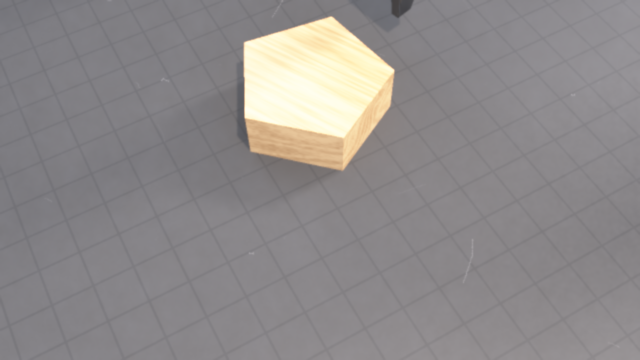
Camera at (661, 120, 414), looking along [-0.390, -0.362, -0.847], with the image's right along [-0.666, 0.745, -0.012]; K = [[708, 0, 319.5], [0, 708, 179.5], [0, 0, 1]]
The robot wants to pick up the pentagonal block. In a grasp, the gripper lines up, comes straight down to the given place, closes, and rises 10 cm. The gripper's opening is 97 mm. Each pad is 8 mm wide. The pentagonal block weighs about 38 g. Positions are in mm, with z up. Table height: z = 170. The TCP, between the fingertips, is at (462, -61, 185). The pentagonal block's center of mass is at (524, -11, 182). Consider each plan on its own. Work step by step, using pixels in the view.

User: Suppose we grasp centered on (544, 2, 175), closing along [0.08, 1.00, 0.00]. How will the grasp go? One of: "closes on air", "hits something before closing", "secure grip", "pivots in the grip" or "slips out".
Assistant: Open fingertips: (226, 82) and (388, 222)
Their height above the table: 5 mm
Way in: clear.
The fingers overlap it by 18 mm from their tips.
They meet a corner or a slope.
That's too steep for friction to hold.
Answer: slips out

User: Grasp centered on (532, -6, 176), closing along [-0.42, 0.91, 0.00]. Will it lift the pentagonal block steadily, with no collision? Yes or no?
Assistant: Open fingertips: (199, 95) and (419, 147)
Their height above the table: 6 mm
Way in: clear.
The fingers overlap it by 18 mm from their tips.
Width at the pads: 53 mm
Once gripped, the pads press on it about 20° from head-on.
Weight: about 38 g
Center of mass: (312, 93), 10 mm horizontally from the middle of where it's gripped
The pads can hold that.
Answer: Yes

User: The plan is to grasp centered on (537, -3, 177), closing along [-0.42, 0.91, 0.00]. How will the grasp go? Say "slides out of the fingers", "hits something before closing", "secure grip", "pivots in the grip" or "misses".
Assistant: Open fingertips: (196, 103) and (419, 156)
Their height above the table: 7 mm
Way in: clear.
The fingers overlap it by 16 mm from their tips.
Width at the pads: 49 mm
Once gripped, the pads press on it about 20° from head-on.
Weight: about 38 g
Center of mass: (312, 93), 16 mm horizontally from the middle of where it's gripped
The pads can hold that.
Answer: secure grip

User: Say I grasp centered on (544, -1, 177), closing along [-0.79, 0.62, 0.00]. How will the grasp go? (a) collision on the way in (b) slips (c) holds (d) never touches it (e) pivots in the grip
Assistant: Open fingertips: (178, 160) and (412, 124)
Their height above the table: 7 mm
Way in: clear.
The fingers overlap it by 16 mm from their tips.
They meet a corner or a slope.
That's too steep for friction to hold.
Answer: b

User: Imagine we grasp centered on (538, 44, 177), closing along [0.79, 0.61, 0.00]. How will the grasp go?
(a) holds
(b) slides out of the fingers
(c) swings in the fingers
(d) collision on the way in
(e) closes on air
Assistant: Open fingertips: (389, 311) and (393, 96)
Their height above the table: 7 mm
Way in: a finger hits the pentagonal block at (388, 71).
Answer: d

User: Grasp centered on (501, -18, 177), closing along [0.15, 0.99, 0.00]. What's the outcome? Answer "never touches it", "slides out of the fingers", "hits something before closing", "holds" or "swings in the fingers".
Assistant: Open fingertips: (268, 1) and (410, 129)
Their height above the table: 7 mm
Way in: clear.
The fingers overlap it by 16 mm from their tips.
Width at the pads: 45 mm
Once gripped, the pads press on it about 20° from head-on.
Weight: about 38 g
Center of mass: (312, 93), 21 mm horizontally from the middle of where it's gripped
The pads can hold that.
Answer: holds
